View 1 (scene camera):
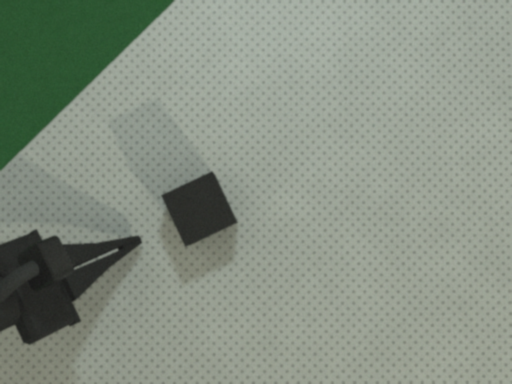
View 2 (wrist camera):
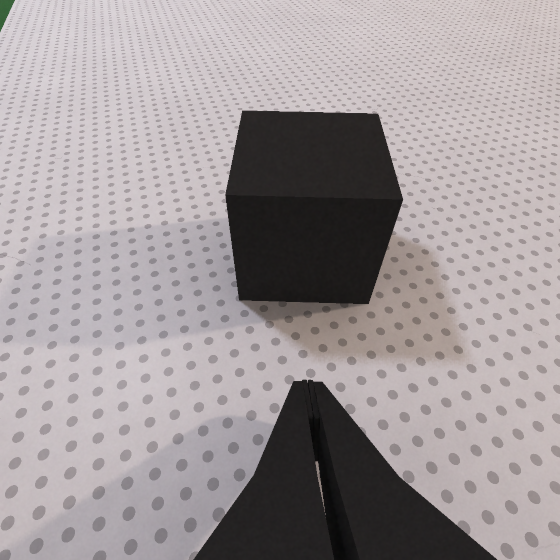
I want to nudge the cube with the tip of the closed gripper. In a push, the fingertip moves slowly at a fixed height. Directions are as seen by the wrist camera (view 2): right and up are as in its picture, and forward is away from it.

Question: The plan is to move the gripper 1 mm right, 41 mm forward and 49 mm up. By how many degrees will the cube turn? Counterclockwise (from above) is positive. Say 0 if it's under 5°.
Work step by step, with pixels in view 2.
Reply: The push goes from (306, 398) to (303, 262).
In view 2, it goes mostly up.
The center of mass is at (306, 209). Projected to the push's height, it's at (304, 239).
The push's line passes through the center of mass.
Pushing up, through the center of mass, slides it with almost no turn.
Answer: 0
